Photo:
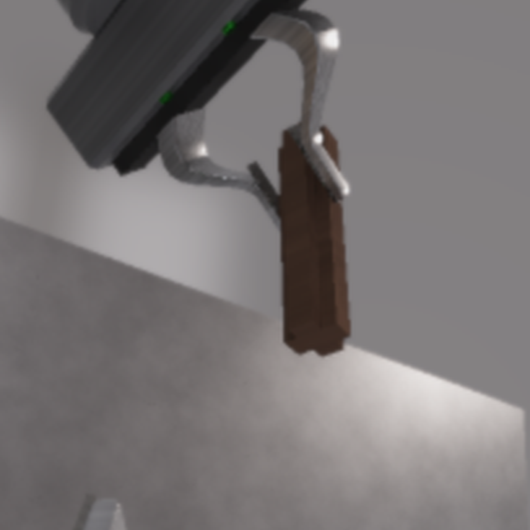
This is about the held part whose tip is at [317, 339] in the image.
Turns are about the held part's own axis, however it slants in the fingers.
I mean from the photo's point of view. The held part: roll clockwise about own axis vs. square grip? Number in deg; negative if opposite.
+15
